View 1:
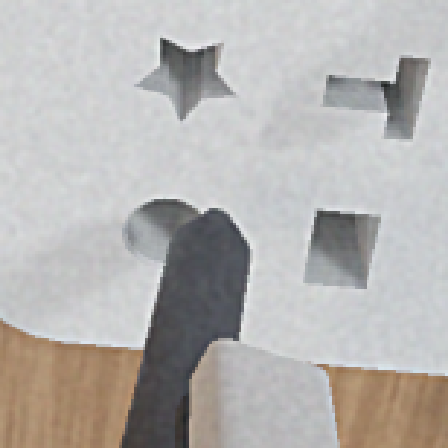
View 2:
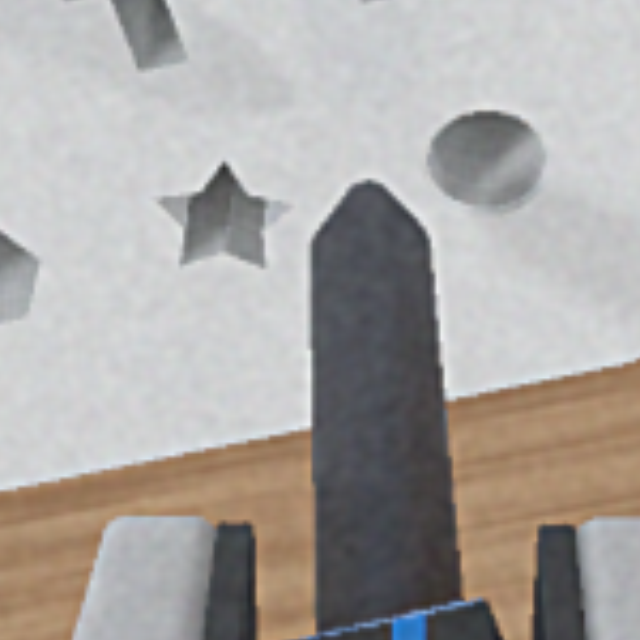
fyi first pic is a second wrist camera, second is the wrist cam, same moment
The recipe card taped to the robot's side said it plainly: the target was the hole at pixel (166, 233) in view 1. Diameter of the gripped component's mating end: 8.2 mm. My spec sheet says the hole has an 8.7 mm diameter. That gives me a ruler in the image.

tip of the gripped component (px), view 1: (216, 220)
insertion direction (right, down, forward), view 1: [-0.01, -0.43, 0.90]
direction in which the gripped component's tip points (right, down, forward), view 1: [0.11, -0.44, 0.89]
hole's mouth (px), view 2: (486, 163)
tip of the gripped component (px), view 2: (367, 197)
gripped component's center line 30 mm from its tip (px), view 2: (388, 586)
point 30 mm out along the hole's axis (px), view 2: (503, 482)
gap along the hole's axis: 7 mm
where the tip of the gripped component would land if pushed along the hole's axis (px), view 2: (369, 137)
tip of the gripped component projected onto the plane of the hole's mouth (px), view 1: (216, 180)

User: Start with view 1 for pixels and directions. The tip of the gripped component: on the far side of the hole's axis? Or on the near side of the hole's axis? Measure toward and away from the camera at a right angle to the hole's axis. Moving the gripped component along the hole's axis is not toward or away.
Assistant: near side

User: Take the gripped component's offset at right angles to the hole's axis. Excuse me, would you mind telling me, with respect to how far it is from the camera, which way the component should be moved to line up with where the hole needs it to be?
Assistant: Farther from the camera

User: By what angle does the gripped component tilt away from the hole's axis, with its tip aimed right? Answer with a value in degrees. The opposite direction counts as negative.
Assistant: 7

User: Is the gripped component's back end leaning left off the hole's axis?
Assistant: yes

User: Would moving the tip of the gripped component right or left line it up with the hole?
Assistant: left

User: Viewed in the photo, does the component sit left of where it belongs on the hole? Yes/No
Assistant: No
